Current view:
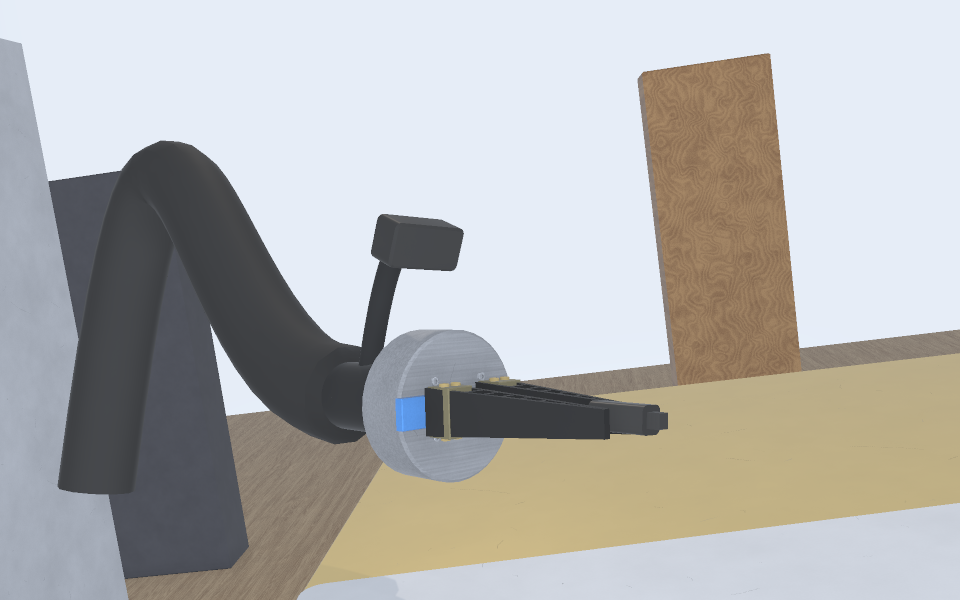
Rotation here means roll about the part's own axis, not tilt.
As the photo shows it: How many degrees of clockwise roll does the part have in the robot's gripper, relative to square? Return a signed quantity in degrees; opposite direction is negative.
5

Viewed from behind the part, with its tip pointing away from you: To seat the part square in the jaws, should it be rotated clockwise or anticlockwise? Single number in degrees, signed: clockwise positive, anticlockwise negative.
5
